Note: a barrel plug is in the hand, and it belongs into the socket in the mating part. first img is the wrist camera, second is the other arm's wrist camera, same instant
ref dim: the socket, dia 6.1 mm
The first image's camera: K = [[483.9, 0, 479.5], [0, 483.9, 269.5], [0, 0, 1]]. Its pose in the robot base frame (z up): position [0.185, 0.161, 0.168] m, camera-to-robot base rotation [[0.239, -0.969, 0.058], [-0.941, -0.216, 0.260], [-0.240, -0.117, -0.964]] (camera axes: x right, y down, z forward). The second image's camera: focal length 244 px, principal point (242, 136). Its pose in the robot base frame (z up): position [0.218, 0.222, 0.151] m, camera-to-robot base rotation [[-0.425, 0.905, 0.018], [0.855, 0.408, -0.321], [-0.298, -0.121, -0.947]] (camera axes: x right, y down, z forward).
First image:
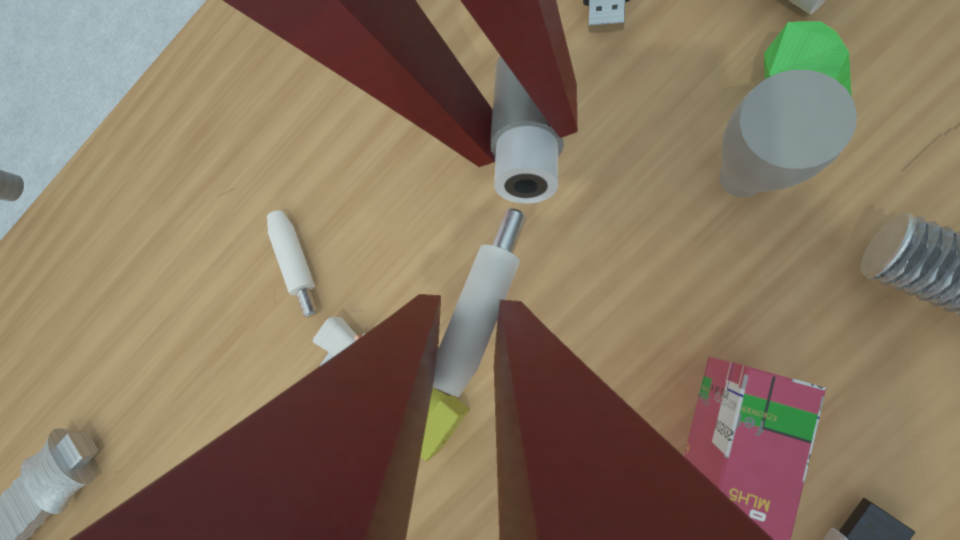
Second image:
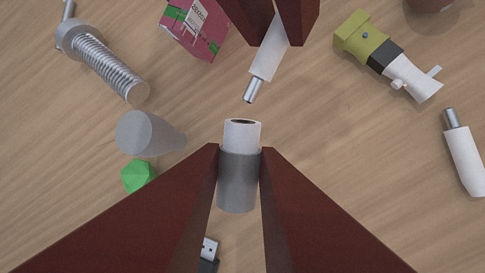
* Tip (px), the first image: (516, 212)
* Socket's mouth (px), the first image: (525, 186)
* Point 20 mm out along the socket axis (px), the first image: (524, 259)
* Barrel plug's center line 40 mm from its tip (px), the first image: (451, 374)
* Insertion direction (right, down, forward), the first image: [0.06, -0.91, 0.41]
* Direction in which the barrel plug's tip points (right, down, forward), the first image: [0.37, -0.90, 0.23]
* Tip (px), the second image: (247, 102)
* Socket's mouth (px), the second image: (243, 121)
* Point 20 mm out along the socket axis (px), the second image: (247, 73)
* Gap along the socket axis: 8.6 mm
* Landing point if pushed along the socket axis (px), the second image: (245, 122)
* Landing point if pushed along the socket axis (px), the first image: (517, 182)
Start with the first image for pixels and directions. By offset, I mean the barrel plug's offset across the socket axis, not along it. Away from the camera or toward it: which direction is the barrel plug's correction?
Away from the camera.
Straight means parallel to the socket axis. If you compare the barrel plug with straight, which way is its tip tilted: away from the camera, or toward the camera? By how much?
Toward the camera, 8 degrees
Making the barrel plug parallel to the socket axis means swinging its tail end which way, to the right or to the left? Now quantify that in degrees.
Right, 19 degrees
